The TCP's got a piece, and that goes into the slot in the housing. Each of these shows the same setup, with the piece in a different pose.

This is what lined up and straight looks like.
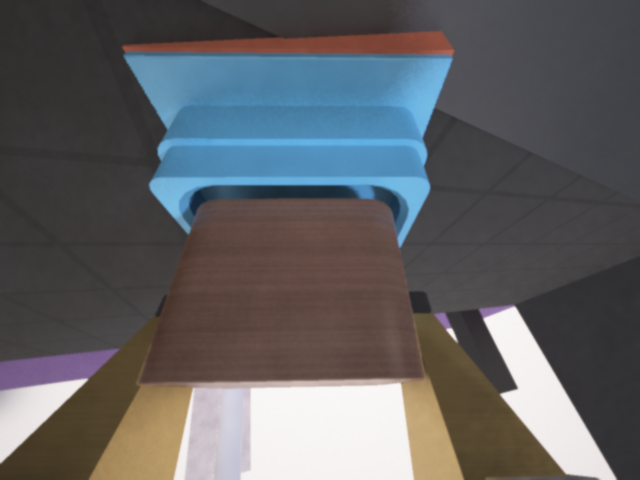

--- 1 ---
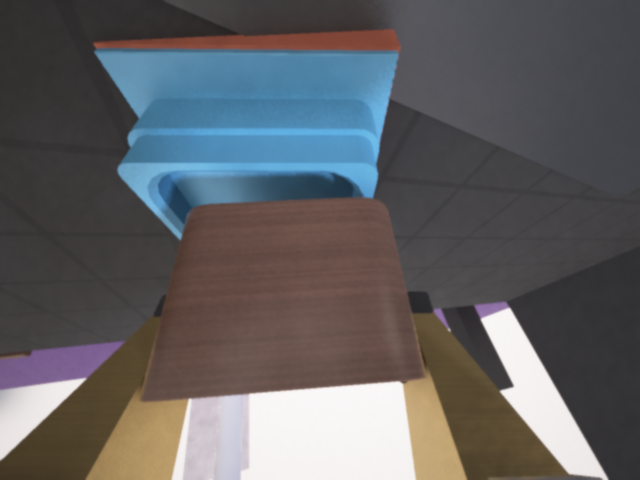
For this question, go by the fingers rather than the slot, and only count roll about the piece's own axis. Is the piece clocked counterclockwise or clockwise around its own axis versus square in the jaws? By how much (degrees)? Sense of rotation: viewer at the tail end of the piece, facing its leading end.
0°
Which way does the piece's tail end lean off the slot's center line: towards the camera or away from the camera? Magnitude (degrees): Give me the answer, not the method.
3° away
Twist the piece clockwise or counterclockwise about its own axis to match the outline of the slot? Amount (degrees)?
0°
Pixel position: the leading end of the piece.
[297, 250]

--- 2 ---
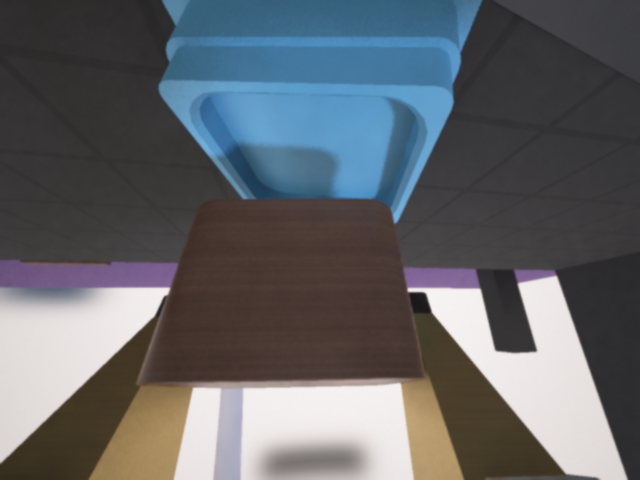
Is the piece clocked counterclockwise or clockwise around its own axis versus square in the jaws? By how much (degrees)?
0°
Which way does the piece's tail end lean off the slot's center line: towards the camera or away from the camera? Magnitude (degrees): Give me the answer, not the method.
14° towards
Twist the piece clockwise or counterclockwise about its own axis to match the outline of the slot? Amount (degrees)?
4° counterclockwise
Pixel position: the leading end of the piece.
[301, 251]
